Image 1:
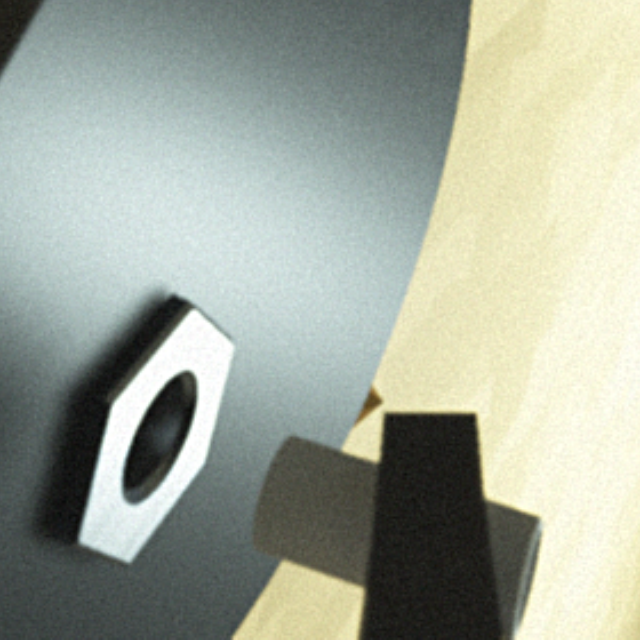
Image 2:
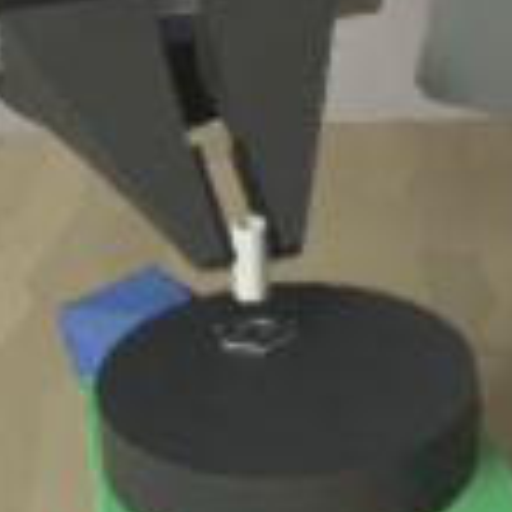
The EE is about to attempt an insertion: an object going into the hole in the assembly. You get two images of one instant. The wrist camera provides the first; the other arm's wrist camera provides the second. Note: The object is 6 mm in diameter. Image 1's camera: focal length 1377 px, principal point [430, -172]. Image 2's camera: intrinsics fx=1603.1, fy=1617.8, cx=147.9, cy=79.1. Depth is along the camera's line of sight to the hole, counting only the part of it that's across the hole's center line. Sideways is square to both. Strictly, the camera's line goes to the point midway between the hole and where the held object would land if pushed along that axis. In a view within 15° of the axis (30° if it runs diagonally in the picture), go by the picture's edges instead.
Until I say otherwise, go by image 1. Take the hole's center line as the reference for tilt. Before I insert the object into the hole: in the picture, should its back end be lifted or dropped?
Dropped
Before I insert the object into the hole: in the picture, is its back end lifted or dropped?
Lifted
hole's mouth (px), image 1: [161, 436]
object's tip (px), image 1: [276, 492]
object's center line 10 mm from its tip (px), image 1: [448, 550]
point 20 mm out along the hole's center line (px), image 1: [485, 587]
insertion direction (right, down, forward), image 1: [-0.90, -0.23, 0.37]
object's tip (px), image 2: [252, 292]
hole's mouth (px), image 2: [256, 328]
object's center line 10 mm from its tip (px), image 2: [249, 244]
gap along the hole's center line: 0.0075 m
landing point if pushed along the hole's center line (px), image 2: [255, 328]
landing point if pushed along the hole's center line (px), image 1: [162, 438]
